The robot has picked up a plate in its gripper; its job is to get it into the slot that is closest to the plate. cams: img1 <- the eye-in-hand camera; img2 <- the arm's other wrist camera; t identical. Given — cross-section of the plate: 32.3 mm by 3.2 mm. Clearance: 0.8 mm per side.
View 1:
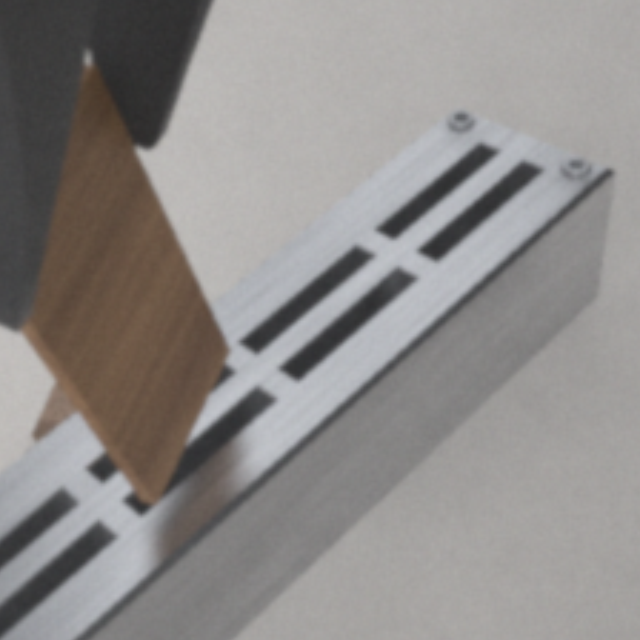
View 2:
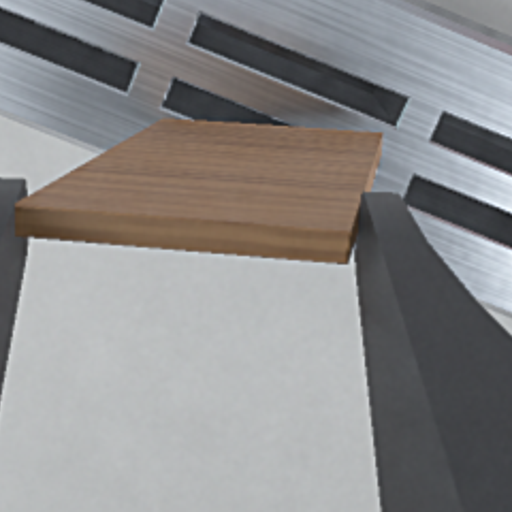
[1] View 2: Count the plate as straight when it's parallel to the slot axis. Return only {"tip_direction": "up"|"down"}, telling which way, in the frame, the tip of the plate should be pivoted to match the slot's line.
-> {"tip_direction": "up"}
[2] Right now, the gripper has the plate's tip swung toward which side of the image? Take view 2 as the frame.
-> Right
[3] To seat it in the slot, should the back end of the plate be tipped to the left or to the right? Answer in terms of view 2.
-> right
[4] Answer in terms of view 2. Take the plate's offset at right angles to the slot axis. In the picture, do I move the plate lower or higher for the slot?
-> Move it lower in the picture.
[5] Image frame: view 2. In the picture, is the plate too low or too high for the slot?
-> It's too high in the picture.
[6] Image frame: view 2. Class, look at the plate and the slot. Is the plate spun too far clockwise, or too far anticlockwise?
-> anticlockwise
